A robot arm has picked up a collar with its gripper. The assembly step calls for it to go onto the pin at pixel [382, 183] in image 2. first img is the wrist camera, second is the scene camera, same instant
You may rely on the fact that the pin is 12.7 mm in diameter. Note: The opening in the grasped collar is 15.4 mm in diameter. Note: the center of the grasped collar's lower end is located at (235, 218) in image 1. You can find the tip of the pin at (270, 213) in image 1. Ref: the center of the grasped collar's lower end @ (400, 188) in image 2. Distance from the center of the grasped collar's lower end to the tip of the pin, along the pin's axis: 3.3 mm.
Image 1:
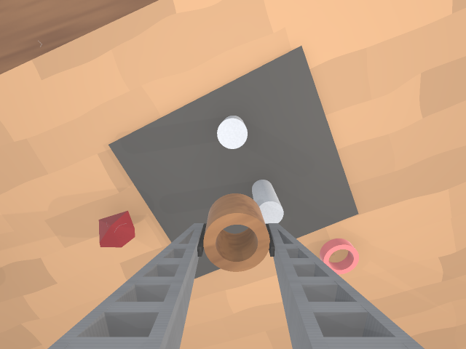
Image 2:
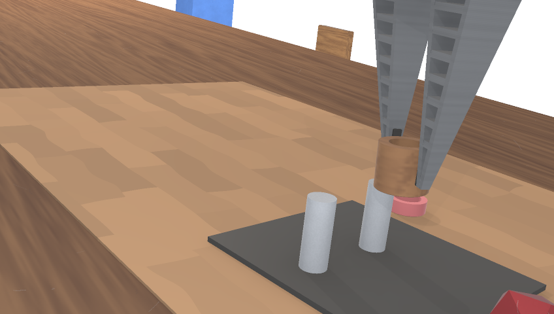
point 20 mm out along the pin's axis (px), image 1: (277, 237)
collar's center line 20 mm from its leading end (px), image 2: (406, 144)
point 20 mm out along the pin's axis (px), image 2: (388, 141)
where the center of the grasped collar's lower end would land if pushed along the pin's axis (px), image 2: (399, 195)
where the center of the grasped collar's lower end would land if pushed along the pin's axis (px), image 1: (235, 215)

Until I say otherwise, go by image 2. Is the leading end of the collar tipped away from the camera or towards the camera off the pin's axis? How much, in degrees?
towards, 0.9°

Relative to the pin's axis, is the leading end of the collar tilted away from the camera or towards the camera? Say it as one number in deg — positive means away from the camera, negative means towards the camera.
-0.9

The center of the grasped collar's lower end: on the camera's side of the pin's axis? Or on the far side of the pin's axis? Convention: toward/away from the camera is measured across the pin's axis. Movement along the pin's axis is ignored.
camera's side

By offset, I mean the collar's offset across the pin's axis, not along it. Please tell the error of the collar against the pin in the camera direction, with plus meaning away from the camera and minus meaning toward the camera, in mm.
-13.8 mm

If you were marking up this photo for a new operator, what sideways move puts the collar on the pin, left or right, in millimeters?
Left, 8.6 mm

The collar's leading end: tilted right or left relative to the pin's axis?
right

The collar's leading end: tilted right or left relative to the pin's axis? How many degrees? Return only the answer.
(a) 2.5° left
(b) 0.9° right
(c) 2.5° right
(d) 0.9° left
c

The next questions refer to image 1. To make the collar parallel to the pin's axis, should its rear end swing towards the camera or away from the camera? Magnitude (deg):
away, 1.4°

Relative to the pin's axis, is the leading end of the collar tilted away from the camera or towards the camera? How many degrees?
away, 1.4°
